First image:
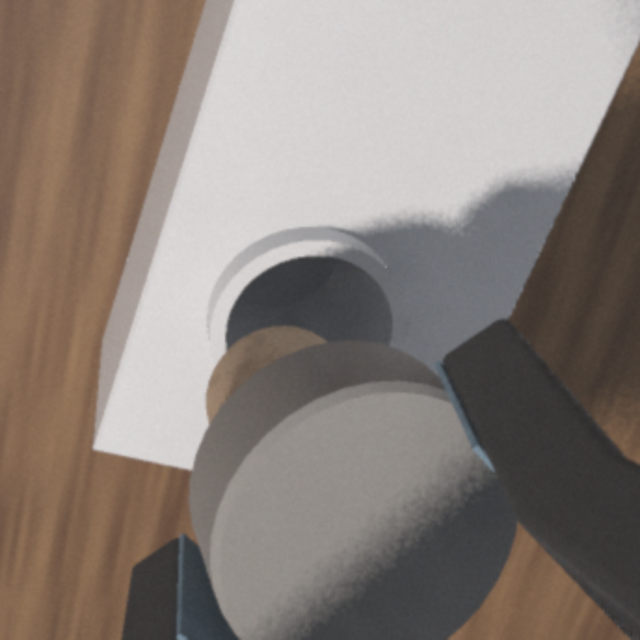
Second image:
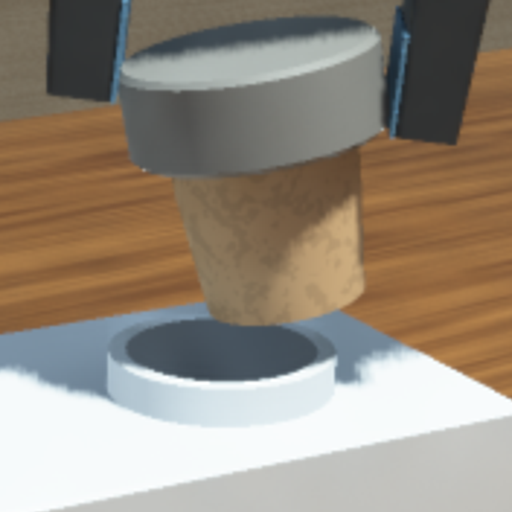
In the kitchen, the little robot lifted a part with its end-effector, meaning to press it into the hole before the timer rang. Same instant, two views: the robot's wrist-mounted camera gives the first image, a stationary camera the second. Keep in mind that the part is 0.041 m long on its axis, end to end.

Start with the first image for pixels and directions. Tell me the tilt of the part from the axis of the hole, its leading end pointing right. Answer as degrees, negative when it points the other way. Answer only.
-10

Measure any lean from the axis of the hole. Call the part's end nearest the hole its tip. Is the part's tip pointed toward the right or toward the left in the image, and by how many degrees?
Toward the left, 10°

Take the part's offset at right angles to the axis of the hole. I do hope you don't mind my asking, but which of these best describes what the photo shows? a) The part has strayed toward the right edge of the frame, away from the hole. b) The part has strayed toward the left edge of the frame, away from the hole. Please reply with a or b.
b

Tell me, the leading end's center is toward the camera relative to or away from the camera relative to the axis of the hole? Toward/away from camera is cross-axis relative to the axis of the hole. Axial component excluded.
away

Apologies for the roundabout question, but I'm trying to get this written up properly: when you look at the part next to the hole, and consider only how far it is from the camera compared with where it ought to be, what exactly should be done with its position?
Move it closer to the camera

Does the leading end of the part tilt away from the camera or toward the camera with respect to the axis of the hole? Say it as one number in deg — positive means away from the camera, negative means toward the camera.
4

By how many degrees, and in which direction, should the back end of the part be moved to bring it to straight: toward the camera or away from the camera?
4°, away from the camera

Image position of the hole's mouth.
(309, 333)

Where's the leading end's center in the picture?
(276, 394)

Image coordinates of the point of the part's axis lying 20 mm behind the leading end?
(316, 454)

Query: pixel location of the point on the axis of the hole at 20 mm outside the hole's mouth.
(334, 396)

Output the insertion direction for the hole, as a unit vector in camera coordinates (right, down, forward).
[-0.07, -0.33, 0.94]

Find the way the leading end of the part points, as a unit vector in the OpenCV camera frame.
[-0.21, -0.20, 0.96]

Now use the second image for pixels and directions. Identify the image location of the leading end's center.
(286, 297)

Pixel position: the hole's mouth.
(222, 349)

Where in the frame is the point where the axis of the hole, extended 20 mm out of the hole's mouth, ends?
(226, 227)

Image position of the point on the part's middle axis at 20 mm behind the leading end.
(267, 176)

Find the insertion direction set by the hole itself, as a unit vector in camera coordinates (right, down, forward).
[-0.05, 0.97, 0.22]

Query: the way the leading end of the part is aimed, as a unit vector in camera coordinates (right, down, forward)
[0.14, 0.96, 0.23]

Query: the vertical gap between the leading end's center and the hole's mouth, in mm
9

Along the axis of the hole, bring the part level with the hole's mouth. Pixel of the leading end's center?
(284, 350)

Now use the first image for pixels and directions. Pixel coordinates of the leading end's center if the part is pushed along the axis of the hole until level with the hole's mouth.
(268, 367)

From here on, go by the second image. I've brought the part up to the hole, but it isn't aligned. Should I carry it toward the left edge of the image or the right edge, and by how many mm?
The left edge, 10 mm
